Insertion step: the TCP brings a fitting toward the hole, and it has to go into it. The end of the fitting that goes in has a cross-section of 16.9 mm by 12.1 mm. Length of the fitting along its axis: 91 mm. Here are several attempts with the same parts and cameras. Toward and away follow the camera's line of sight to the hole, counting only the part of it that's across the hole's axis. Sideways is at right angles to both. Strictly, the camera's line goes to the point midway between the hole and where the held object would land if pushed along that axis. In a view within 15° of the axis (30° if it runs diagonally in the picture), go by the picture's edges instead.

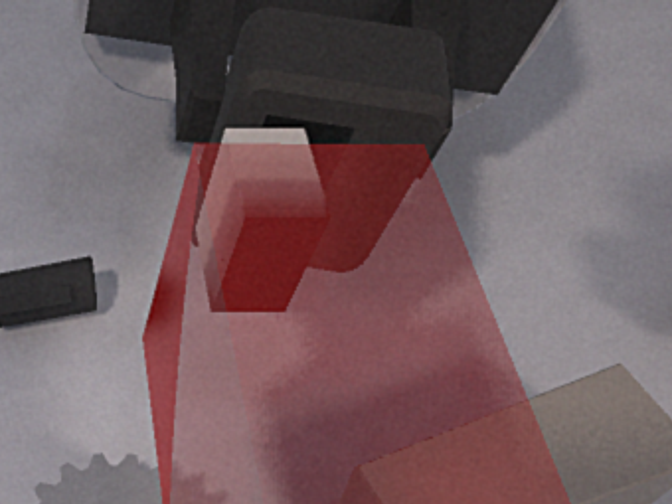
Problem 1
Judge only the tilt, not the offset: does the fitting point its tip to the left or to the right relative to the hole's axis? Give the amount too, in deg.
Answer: left, 11°
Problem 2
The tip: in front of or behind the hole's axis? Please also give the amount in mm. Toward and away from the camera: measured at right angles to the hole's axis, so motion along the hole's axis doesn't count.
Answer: in front, 7 mm
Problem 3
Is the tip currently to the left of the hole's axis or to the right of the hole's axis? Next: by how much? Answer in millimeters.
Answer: left, 6 mm

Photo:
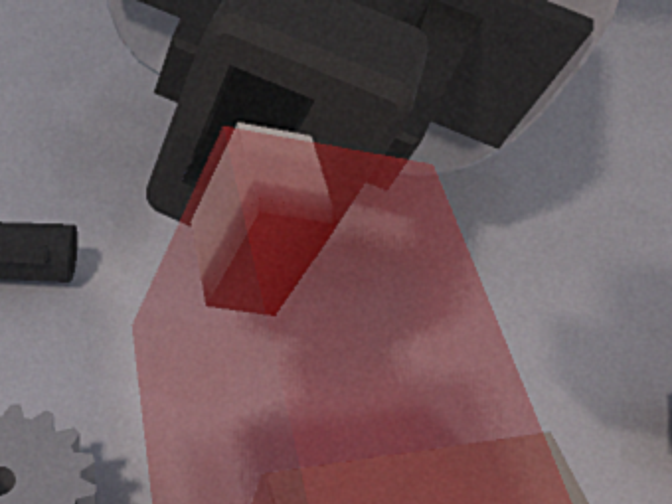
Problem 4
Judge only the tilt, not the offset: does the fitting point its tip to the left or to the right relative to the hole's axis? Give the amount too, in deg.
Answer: left, 24°
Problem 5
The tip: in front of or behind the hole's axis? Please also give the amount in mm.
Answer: behind, 1 mm
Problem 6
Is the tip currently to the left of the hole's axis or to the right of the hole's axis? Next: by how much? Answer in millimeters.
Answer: right, 3 mm

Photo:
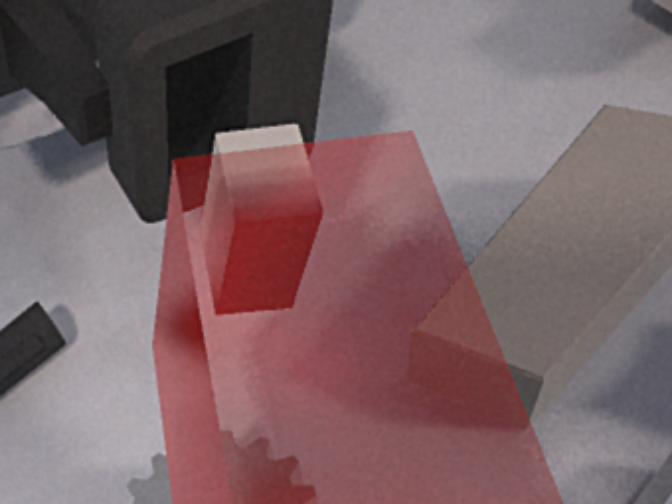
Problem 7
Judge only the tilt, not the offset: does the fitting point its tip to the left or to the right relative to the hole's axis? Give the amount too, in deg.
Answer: right, 14°
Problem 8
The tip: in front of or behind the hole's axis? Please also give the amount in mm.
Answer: behind, 3 mm

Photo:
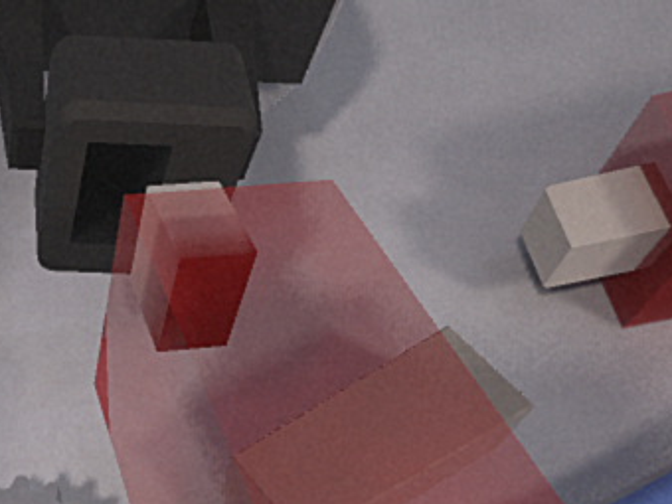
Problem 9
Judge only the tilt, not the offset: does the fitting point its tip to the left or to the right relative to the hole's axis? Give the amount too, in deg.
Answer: left, 9°
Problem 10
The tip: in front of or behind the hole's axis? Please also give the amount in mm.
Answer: behind, 3 mm
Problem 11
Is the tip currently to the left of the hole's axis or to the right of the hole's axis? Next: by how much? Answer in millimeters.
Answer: right, 8 mm

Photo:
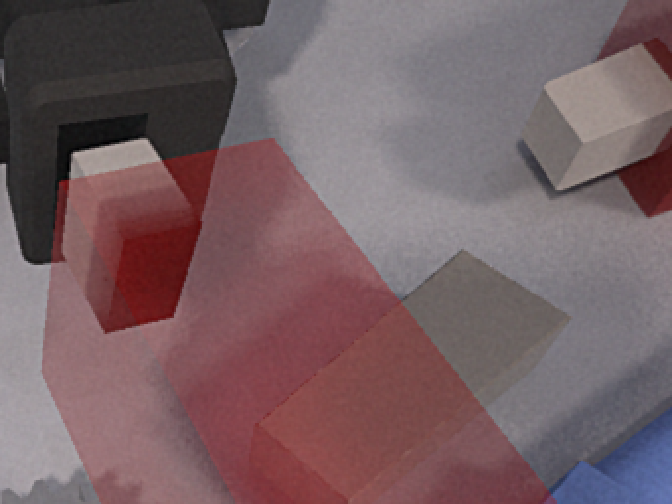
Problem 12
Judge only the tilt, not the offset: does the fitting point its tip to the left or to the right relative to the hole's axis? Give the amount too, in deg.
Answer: left, 9°
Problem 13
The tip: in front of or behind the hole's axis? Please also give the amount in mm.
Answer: in front, 2 mm
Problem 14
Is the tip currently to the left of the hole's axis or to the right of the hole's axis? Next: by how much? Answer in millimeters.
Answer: 0 mm

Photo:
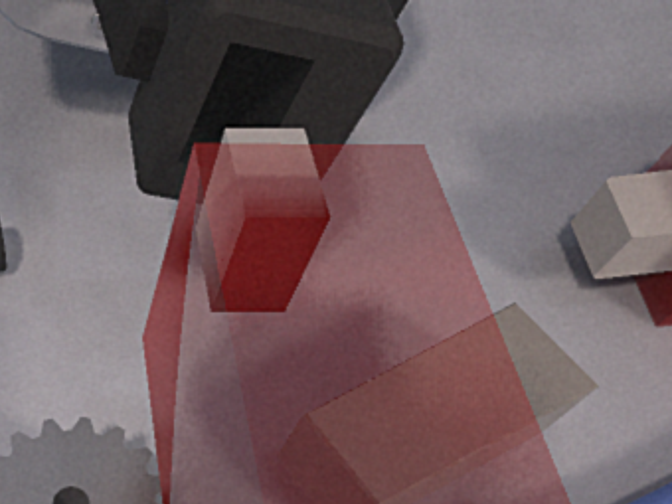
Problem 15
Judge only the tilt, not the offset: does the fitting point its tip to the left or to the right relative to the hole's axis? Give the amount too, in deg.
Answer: 0°
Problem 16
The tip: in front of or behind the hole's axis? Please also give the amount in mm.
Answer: behind, 2 mm
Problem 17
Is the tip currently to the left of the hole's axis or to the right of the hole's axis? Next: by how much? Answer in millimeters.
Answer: left, 2 mm

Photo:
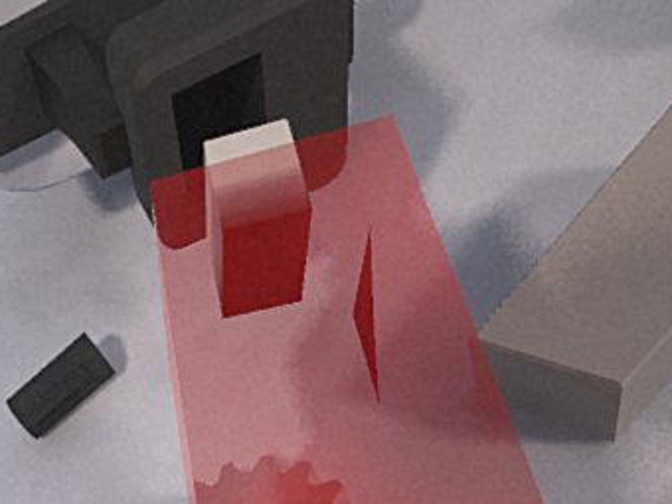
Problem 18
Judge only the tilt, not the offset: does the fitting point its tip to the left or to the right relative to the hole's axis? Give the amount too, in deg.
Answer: right, 13°
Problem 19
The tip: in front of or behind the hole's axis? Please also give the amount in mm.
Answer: behind, 3 mm
